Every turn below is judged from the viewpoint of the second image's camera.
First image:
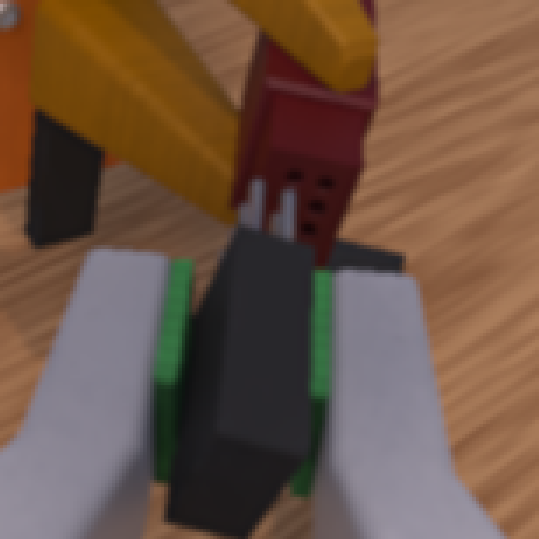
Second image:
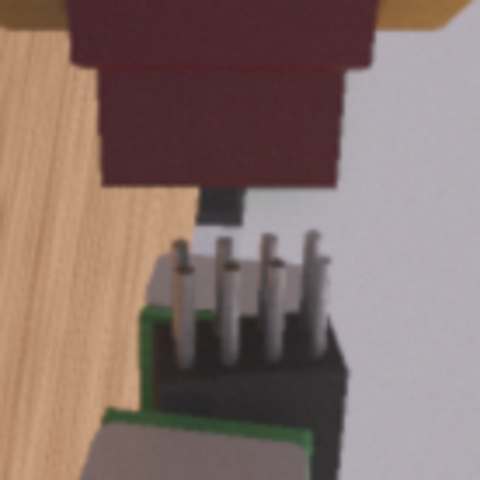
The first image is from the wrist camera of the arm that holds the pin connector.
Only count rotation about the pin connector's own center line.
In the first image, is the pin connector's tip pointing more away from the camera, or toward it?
Away
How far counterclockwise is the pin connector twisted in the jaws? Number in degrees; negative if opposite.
17
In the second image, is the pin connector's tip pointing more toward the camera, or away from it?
Toward
